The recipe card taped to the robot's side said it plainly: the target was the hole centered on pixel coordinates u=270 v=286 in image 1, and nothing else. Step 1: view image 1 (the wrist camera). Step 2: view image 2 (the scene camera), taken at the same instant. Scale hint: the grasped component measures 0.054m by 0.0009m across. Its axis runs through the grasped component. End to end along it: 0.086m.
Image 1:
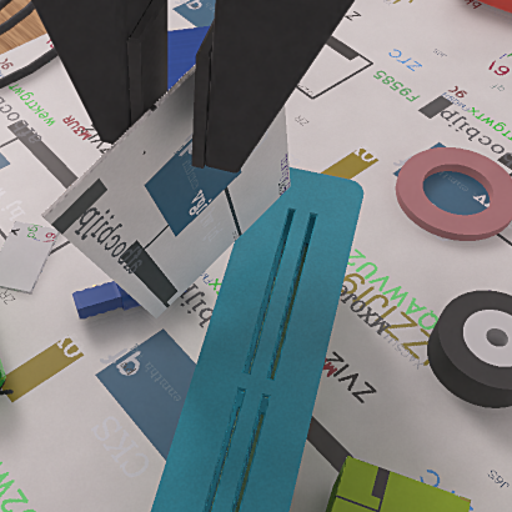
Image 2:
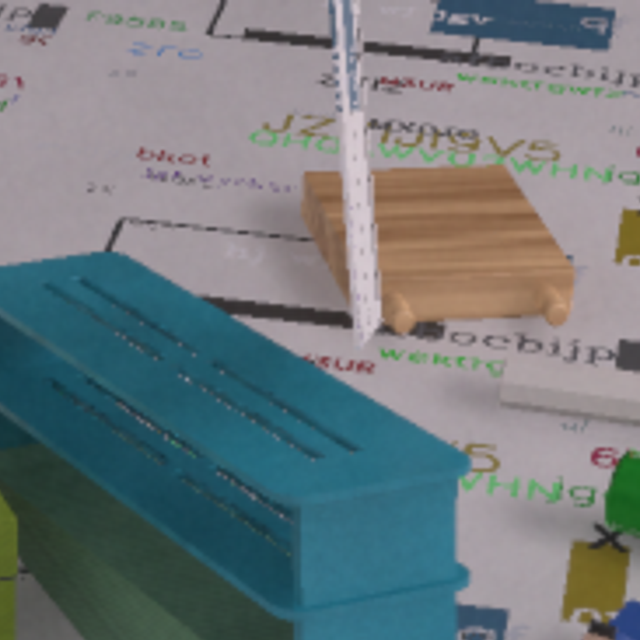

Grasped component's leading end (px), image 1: x=222, y=251
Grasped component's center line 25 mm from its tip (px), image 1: x=210, y=222
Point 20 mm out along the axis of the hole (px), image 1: x=273, y=254
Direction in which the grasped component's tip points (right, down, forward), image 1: [0.16, 0.20, 0.97]
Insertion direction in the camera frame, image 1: [0.06, 0.40, 0.92]
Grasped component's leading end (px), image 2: x=369, y=335
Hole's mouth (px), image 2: x=281, y=403
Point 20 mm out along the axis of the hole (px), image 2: x=279, y=285
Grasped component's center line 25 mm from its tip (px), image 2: x=357, y=181
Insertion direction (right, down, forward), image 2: [0.02, 0.90, 0.44]
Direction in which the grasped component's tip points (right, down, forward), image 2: [0.08, 0.97, 0.23]
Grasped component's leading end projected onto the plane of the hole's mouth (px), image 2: x=369, y=393
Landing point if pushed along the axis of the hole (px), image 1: x=223, y=267
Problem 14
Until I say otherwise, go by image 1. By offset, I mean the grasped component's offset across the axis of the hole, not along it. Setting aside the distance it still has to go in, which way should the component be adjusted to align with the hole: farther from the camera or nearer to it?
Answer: Nearer
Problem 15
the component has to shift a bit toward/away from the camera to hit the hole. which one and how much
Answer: toward, 6.1 mm
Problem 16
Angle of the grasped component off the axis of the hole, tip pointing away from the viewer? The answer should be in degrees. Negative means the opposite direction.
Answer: 12.1
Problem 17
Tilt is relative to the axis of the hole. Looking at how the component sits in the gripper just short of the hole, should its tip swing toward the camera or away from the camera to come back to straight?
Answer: Its tip should swing 12.1° toward the camera.
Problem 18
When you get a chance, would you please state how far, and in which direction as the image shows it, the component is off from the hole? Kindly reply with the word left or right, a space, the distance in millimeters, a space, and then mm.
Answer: left 14.0 mm
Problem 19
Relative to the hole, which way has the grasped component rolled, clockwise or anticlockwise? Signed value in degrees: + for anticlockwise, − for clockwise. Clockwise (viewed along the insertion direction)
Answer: -30.8
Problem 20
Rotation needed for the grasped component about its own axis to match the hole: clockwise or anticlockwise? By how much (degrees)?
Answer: 30.8° anticlockwise
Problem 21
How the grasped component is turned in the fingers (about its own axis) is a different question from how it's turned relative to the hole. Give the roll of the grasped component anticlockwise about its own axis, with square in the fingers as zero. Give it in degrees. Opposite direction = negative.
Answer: -29.8
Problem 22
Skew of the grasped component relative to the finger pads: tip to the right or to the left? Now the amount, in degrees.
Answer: 4.2° right
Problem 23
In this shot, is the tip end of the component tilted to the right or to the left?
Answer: It's tilted to the right.
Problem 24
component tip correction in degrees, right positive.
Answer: -5.3
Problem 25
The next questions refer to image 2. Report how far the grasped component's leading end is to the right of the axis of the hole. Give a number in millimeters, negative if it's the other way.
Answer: 14.6
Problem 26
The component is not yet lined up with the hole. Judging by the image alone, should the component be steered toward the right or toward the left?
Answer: Toward the left
